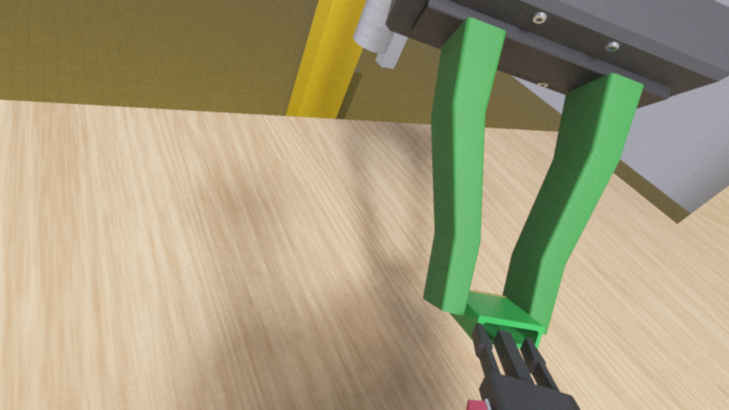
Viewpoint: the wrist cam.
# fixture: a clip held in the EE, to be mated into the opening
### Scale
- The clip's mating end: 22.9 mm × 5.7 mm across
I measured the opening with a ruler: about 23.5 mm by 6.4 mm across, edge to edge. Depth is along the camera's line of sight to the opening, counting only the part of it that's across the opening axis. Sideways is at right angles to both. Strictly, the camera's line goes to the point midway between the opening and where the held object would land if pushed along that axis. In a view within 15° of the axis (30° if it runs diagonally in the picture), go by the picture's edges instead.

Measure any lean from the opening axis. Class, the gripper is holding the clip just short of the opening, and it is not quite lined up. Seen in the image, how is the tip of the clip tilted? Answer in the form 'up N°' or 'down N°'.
up 14.5°

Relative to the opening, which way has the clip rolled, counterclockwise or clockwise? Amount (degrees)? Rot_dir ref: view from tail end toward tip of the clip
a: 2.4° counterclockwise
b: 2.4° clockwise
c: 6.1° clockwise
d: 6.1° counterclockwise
b

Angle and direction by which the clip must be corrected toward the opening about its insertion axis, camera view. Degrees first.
2.4° counterclockwise

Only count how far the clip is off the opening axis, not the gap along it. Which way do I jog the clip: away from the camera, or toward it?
away

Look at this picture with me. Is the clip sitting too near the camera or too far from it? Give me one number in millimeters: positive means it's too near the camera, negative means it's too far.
+5.0 mm

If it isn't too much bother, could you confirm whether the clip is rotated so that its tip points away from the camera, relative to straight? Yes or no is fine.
Yes

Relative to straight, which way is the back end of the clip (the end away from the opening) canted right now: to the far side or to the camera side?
Camera side

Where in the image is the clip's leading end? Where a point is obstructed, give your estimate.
(501, 336)

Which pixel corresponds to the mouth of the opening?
(509, 334)

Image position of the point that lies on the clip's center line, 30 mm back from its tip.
(529, 402)

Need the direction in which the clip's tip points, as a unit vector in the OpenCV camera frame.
[0.09, -0.28, 0.96]

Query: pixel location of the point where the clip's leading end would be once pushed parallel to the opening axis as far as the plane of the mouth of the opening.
(496, 331)
